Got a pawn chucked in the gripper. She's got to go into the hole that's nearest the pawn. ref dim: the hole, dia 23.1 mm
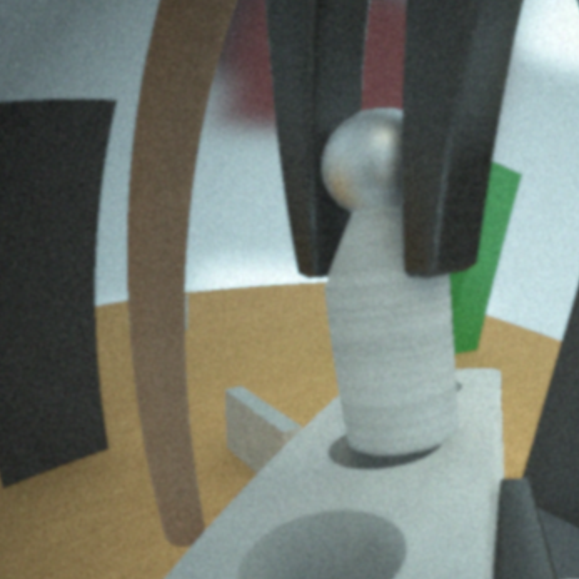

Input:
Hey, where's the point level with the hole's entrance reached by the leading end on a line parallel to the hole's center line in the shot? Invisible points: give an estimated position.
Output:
(403, 434)
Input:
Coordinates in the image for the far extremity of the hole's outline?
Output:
(383, 423)
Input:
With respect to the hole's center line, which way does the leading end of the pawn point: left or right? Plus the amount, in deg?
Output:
Right, 1 degree
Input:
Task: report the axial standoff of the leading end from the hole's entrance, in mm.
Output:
0.7 mm
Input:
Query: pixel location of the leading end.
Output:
(403, 431)
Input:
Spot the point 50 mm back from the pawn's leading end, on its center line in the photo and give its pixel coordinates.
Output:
(380, 173)
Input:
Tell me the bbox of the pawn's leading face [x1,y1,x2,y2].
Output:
[350, 411, 456, 455]
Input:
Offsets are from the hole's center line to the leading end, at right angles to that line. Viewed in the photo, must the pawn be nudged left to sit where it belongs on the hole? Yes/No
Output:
Yes
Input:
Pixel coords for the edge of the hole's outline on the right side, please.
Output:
(443, 435)
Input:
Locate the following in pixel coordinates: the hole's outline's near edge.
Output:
(387, 468)
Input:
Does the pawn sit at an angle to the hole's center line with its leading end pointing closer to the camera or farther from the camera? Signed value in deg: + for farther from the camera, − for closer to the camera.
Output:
1
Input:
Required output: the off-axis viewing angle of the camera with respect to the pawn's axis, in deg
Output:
68 degrees
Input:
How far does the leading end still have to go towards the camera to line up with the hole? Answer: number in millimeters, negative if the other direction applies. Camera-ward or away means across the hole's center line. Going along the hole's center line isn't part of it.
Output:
3.1
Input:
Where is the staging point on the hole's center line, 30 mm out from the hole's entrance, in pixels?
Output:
(369, 286)
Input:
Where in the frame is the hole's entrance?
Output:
(385, 443)
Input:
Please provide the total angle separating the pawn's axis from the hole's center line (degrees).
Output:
2 degrees
